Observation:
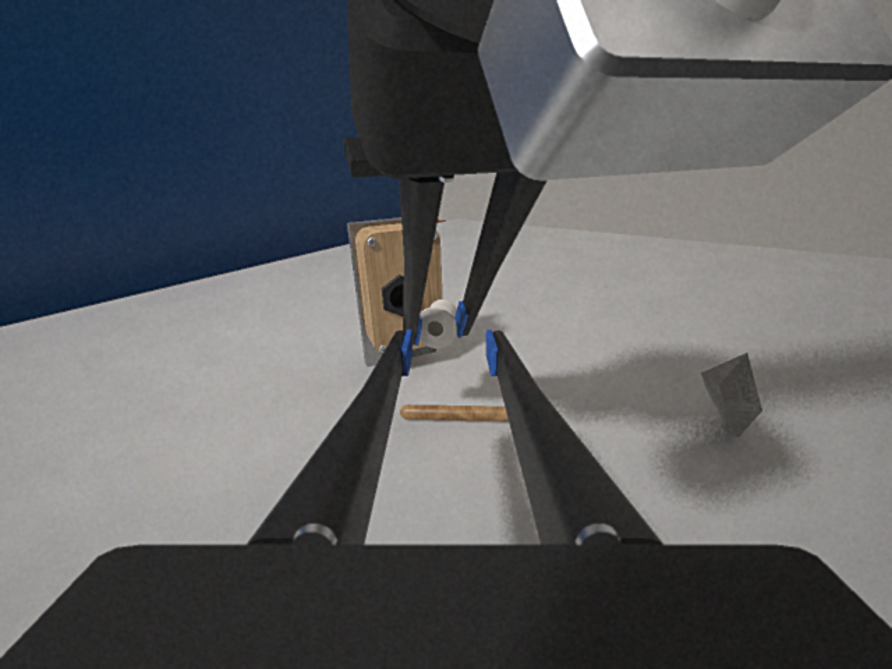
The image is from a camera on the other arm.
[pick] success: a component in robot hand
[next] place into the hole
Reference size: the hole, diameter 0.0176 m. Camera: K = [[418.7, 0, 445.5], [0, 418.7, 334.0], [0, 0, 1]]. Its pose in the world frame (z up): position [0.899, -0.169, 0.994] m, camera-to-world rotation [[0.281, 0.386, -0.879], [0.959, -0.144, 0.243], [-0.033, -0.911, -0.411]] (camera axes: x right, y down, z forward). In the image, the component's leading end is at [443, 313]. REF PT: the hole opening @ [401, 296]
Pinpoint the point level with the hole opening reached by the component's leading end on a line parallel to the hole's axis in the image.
[416, 291]
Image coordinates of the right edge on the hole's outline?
[414, 295]
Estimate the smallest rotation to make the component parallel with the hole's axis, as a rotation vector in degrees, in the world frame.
[0, 1, 34]
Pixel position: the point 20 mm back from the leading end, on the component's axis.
[436, 325]
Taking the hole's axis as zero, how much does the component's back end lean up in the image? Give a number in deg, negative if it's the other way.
0
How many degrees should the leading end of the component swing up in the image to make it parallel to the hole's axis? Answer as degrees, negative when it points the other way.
0
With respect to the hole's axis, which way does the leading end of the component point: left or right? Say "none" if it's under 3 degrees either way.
right
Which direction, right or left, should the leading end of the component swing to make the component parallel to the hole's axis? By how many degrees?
left, 34 degrees
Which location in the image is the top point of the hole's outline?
[401, 284]
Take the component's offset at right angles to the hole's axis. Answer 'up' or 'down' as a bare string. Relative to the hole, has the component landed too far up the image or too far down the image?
up
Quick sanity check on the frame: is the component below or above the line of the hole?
Above
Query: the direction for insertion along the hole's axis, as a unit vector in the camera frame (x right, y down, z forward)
[-0.39, -0.37, 0.84]
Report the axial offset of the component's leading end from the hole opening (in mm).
47.0 mm
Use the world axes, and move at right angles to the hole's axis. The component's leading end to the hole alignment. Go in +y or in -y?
-y
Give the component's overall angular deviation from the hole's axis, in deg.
34 degrees
